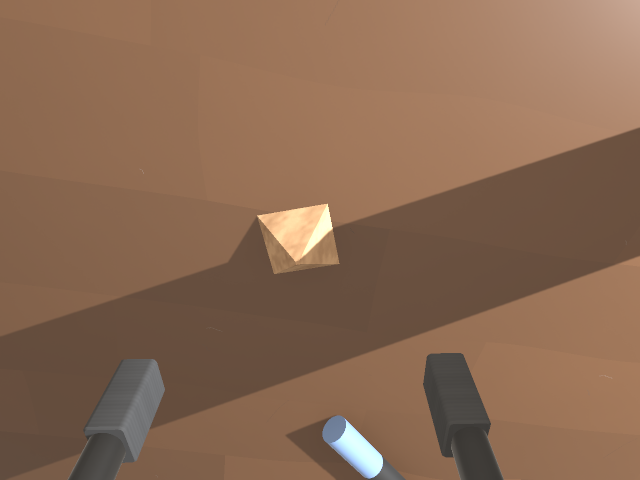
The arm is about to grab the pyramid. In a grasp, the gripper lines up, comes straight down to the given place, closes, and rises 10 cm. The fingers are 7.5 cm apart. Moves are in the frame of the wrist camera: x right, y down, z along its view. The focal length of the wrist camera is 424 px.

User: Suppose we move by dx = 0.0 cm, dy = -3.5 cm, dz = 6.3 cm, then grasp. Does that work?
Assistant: No

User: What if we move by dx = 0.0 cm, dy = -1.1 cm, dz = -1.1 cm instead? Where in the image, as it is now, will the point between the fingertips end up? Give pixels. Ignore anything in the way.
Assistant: (289, 344)
